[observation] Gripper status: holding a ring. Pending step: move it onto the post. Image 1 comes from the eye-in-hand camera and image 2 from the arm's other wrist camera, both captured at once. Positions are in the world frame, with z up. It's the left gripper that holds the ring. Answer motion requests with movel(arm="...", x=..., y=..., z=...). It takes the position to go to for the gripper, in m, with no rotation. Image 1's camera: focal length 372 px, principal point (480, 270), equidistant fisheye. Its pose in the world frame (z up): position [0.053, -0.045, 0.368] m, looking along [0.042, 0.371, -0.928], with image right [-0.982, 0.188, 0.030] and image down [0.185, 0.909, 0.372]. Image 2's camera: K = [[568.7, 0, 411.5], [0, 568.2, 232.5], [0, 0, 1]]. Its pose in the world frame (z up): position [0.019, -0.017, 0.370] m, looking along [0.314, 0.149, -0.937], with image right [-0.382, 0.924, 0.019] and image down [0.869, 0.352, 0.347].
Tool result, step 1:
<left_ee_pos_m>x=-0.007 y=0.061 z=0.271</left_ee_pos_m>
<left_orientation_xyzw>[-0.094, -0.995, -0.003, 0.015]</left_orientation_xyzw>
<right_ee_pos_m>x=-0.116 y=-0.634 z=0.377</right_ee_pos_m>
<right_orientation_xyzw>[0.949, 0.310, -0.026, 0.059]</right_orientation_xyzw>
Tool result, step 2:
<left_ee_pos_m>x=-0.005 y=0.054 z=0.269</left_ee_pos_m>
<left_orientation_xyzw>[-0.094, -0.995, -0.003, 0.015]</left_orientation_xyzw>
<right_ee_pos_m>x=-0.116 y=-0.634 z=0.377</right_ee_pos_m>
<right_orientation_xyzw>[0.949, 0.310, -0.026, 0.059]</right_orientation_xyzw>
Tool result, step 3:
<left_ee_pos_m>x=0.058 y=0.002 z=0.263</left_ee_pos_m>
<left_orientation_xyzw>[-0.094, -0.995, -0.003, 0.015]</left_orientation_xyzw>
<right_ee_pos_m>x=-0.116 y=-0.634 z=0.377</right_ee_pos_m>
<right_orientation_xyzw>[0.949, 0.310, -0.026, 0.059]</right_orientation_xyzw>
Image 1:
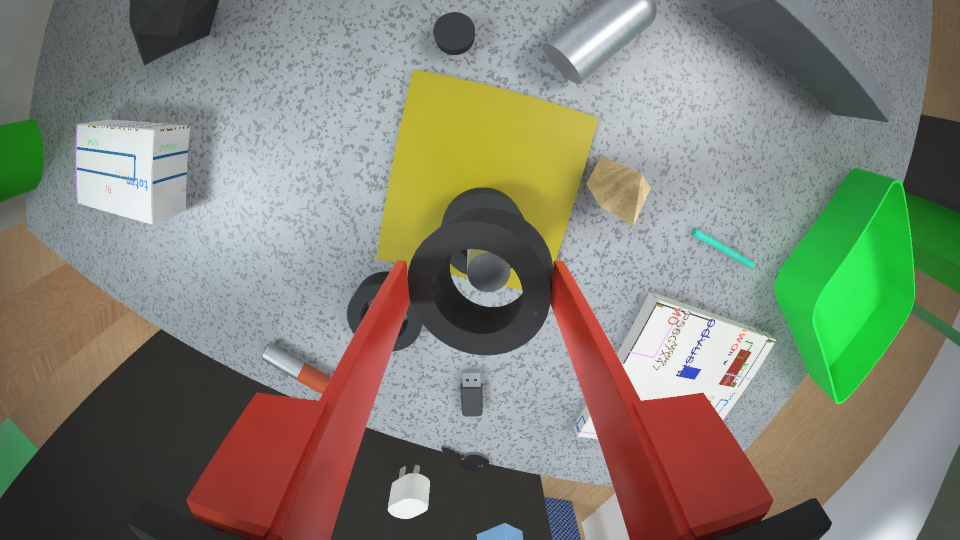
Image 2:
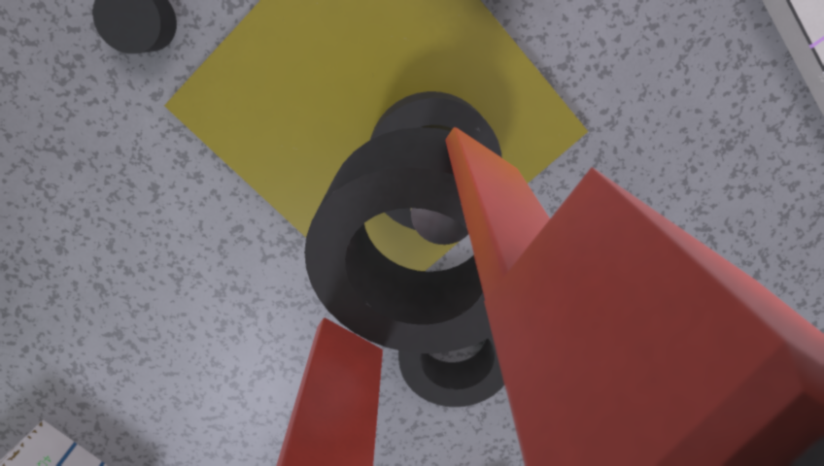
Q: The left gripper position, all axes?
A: x=0.058 y=0.002 z=0.263

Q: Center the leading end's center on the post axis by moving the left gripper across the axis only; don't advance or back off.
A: movel(arm="left", x=0.058, y=0.008, z=0.263)

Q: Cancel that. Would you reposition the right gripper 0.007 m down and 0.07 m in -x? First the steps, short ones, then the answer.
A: Now at x=-0.116 y=-0.634 z=0.377
Move by x=-0.070 y=0.000 z=-0.007
x: -0.116 - 0.070 = -0.186
y: -0.634 + 0.000 = -0.634
z: 0.377 - 0.007 = 0.370
So: movel(arm="right", x=-0.186, y=-0.634, z=0.370)
